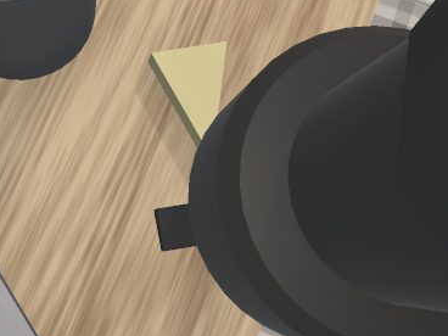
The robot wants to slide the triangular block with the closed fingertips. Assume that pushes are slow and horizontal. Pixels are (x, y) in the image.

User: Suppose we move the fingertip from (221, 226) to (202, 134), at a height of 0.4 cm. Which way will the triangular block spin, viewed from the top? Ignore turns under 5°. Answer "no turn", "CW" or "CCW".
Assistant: no turn
